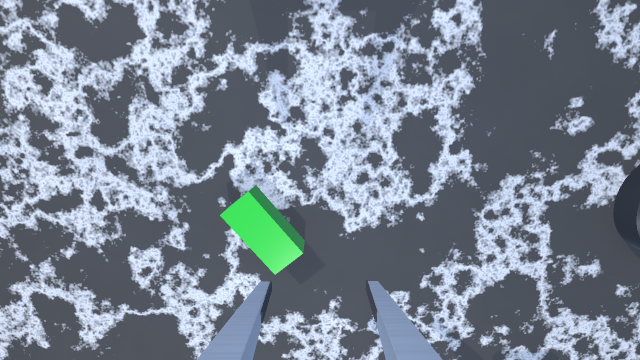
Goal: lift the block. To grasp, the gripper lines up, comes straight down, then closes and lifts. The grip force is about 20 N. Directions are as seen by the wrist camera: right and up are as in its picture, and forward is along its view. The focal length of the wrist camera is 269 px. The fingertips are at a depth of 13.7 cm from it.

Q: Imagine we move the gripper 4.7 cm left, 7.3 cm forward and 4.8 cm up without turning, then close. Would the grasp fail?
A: Yes.

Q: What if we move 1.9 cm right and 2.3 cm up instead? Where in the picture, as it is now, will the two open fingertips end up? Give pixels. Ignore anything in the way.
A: (308, 239) and (402, 239)

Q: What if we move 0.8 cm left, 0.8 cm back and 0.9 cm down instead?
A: (252, 309) and (351, 308)

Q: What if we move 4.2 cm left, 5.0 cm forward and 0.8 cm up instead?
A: (224, 246) and (293, 245)

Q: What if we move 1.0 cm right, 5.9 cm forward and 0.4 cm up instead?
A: (300, 247) and (365, 247)

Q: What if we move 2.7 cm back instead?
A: (259, 311) and (377, 310)

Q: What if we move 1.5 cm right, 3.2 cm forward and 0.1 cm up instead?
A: (304, 262) and (380, 262)

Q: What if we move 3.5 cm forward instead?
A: (281, 264) and (356, 263)
